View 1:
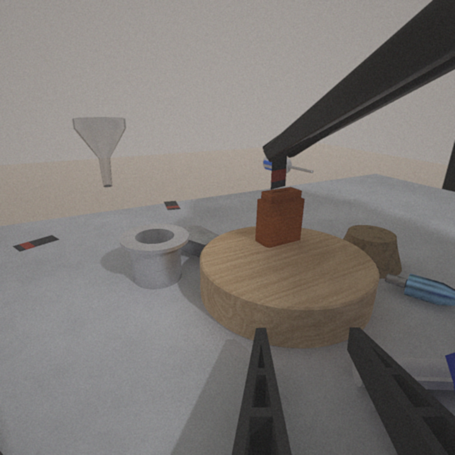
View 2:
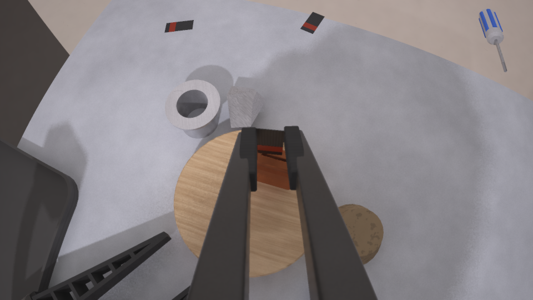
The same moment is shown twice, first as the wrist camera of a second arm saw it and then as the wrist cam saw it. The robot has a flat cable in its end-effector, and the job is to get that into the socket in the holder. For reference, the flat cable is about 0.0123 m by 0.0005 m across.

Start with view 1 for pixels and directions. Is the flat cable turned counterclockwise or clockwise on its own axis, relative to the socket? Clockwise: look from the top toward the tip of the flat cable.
counterclockwise
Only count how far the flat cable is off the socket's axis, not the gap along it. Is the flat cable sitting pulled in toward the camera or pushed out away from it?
Pulled in toward the camera, 1.2 mm.
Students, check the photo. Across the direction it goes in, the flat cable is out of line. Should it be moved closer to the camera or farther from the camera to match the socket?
Farther
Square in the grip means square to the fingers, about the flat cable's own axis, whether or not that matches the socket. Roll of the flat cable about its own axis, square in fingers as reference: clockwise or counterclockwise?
clockwise
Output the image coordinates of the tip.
(278, 187)
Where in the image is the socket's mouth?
(281, 190)
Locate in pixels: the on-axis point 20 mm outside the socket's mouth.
(284, 154)
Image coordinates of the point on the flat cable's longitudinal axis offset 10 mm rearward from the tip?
(279, 169)
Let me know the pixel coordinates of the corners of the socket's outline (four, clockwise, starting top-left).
(271, 191), (290, 189), (291, 189), (273, 192)
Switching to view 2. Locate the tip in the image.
(270, 153)
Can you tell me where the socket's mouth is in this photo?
(274, 157)
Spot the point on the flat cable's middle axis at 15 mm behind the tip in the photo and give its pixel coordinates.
(270, 141)
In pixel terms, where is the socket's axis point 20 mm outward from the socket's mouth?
(274, 141)
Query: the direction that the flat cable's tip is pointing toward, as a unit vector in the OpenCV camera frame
[0.00, 0.39, 0.92]
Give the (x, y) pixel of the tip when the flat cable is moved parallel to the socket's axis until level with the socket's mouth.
(270, 155)
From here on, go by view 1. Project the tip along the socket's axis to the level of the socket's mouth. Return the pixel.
(277, 191)
